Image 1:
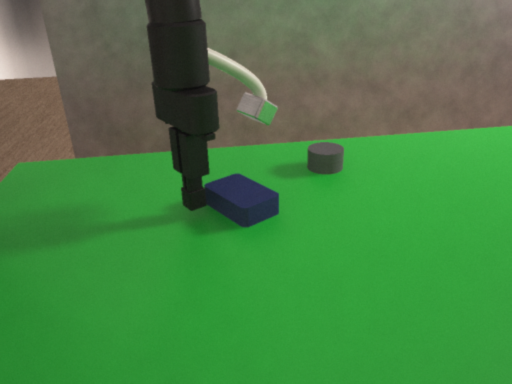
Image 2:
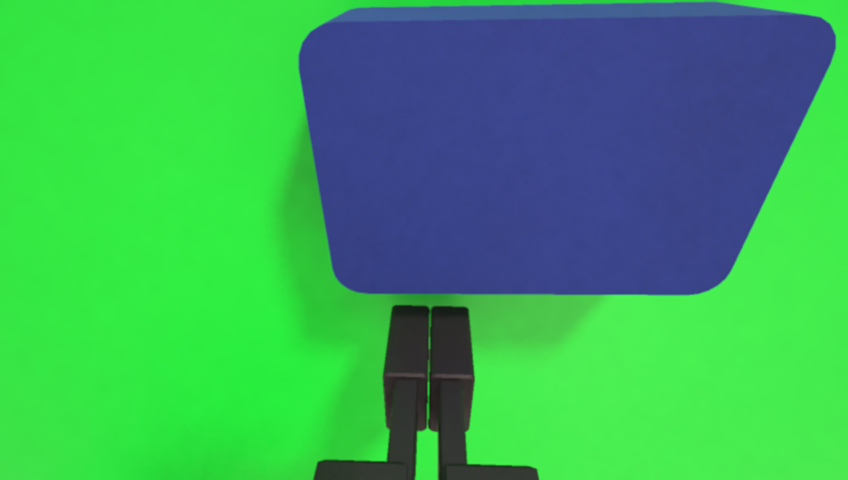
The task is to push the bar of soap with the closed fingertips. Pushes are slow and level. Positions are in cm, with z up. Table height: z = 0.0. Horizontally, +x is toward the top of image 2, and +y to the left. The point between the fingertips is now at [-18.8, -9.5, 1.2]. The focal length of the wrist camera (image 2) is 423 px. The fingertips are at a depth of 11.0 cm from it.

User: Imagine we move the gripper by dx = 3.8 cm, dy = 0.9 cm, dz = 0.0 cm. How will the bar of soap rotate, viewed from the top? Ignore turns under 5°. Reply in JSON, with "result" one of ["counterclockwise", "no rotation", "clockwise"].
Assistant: {"result": "clockwise"}

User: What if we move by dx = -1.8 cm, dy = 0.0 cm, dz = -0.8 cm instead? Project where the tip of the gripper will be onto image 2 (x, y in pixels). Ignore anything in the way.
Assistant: [429, 356]

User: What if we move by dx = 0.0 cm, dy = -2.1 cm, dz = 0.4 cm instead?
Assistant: [512, 345]
